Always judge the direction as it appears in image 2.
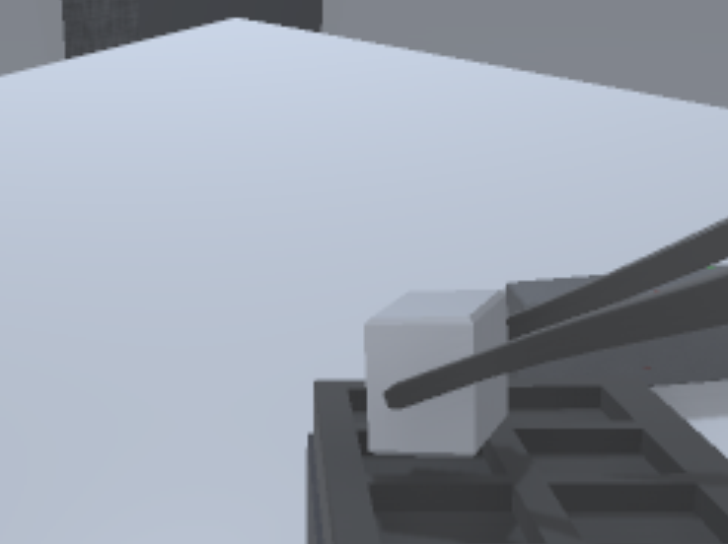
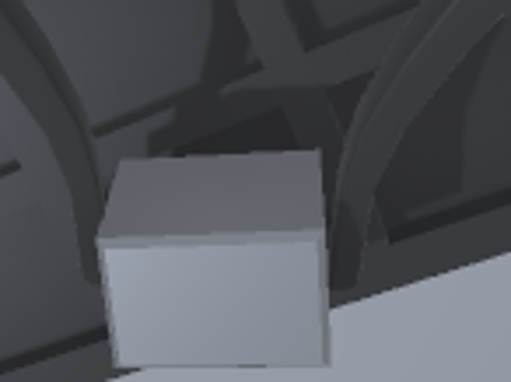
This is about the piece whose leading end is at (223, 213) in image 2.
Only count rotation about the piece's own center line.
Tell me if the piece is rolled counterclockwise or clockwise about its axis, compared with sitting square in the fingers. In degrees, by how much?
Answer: 5 degrees counterclockwise
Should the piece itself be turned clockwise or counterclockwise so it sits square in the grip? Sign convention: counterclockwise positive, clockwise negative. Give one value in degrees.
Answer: -5
